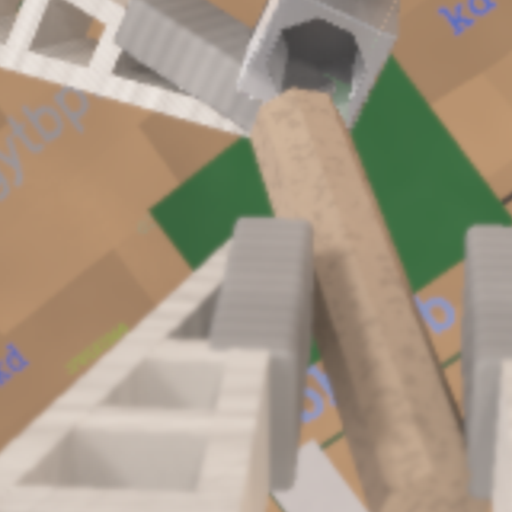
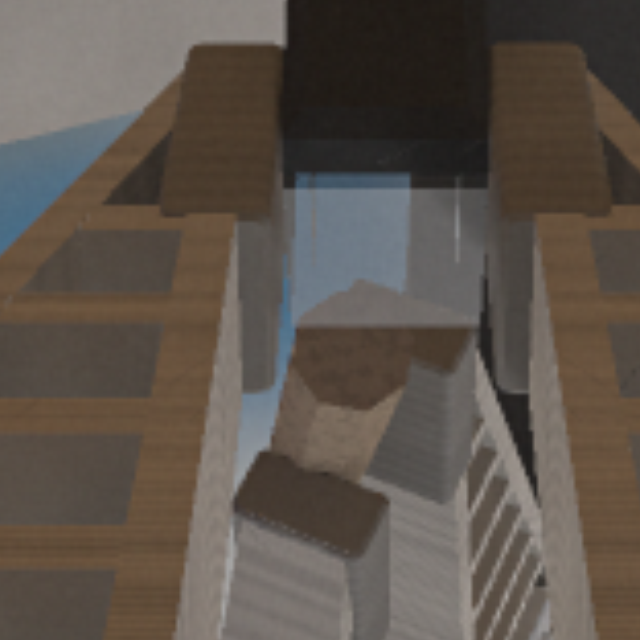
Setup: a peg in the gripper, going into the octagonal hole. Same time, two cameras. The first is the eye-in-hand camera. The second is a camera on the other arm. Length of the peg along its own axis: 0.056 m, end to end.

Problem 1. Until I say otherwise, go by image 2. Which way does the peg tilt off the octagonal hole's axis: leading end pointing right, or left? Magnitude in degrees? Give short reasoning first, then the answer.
Leading end at (352, 350)
30 mm back along its center line: (326, 426)
If it were straight, that would be at (356, 532)
The difference has a component of 29.6 px left
At about 10.67 px/mm, that's 29.6 / 10.67 = 2.8 mm
Its back end leans asin(2.8 / 30) = 5° that way, so its leading end points right
Answer: Right, 5 degrees
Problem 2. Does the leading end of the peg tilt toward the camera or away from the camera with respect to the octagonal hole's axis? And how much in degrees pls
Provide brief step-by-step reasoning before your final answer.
Leading end at (352, 350)
30 mm back along its center line: (326, 426)
If it were straight, that would be at (356, 532)
The difference has a component of 96.3 px away from the camera
At about 9.36 px/mm, that's 96.3 / 9.36 = 10.3 mm
Its back end leans asin(10.3 / 30) = 20° that way, so its leading end points toward the camera
Answer: Toward, 20 degrees
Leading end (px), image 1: (296, 127)
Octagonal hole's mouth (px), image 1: (315, 65)
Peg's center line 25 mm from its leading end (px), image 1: (349, 274)
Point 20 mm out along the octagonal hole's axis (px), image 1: (304, 131)
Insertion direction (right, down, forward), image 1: [0.02, -0.42, 0.91]
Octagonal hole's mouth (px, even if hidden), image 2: (385, 253)
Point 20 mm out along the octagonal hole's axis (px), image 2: (385, 395)
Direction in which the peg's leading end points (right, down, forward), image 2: [0.10, -0.36, -0.93]
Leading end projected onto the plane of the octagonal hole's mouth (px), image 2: (350, 255)
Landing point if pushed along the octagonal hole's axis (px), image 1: (304, 84)
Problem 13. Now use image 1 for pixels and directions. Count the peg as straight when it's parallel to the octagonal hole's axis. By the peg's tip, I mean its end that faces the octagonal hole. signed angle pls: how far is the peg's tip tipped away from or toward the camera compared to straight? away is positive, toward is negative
-11°
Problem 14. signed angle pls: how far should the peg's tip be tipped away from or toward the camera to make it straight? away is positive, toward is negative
+11°
